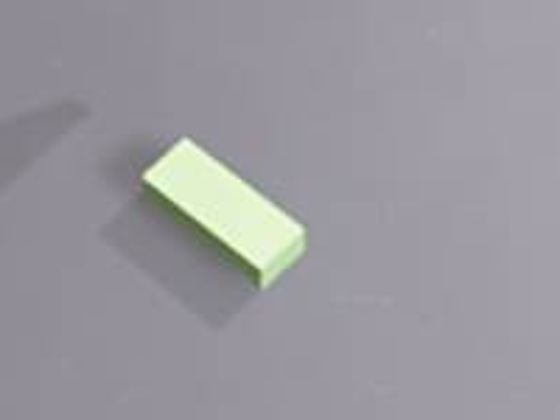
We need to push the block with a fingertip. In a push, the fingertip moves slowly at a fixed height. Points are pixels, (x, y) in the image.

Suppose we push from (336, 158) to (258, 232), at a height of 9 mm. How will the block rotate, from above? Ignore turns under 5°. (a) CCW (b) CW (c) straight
b
